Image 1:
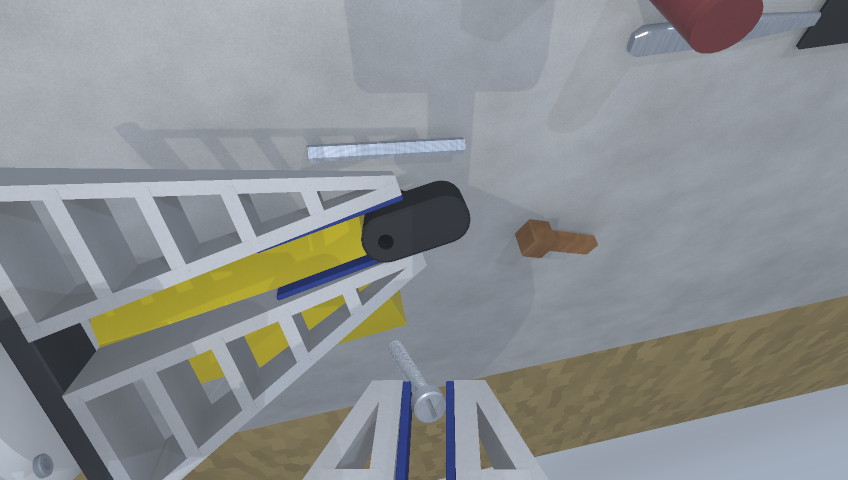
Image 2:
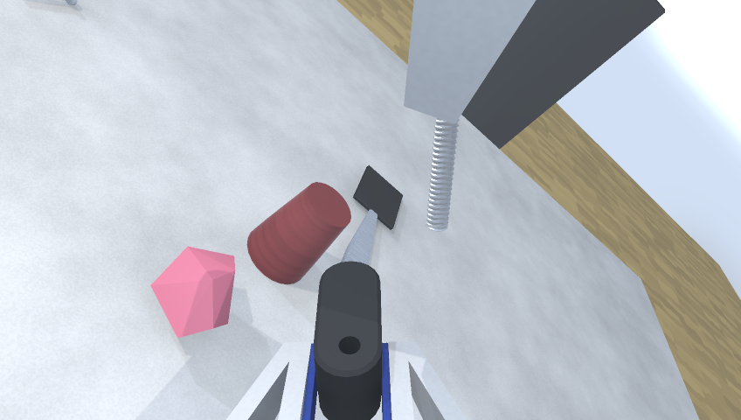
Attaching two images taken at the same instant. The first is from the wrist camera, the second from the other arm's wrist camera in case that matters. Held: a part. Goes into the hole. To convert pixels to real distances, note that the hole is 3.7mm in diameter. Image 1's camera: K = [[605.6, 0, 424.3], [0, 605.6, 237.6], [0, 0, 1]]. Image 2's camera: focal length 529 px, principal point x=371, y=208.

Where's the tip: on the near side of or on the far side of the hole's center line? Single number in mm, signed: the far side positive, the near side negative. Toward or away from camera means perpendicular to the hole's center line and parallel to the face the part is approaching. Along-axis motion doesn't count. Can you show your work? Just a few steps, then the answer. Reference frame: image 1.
Image 1: tip at x=395, y=346, hole at x=385, y=242
Image 2: tip at x=436, y=226, hole at x=349, y=345
Let g be the gap along the axis, d the offset away from image 1's camera, and s the offset to the right in image 1
s ≈ 2.2 mm
In image 1 it looks 20.5 mm out along the axis: 0.32 g + 0.95 d - 0.02 s = 20.5
In image 2 it looks 14.4 mm out along the axis: 0.6 g - 0.32 d + 0.73 s = 14.4
Solving: g = 27.9 mm, d = 12.2 mm
Answer: 12.2
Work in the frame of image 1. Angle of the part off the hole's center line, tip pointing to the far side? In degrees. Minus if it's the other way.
3
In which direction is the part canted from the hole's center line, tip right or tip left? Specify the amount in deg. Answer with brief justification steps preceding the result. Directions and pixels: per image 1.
Tip at x=395, y=346
20 mm back along its center line: x=425, y=398
If it were straight, that would be at x=395, y=405
The difference has a component of 29.9 px right
At about 6.04 px/mm, that's 29.9 / 6.04 = 5.0 mm
Its rear end leans asin(5.0 / 20) = 14° that way, so its tip points left
Answer: Left, 14°
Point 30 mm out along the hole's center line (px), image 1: x=384, y=294
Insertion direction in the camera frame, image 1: [-0.05, -0.32, 0.95]
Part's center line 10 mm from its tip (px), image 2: x=443, y=154
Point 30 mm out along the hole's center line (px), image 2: x=343, y=204
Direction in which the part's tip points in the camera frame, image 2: [-0.04, 0.91, 0.41]
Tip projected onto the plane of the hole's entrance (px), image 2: x=423, y=355
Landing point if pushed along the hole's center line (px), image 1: x=394, y=290
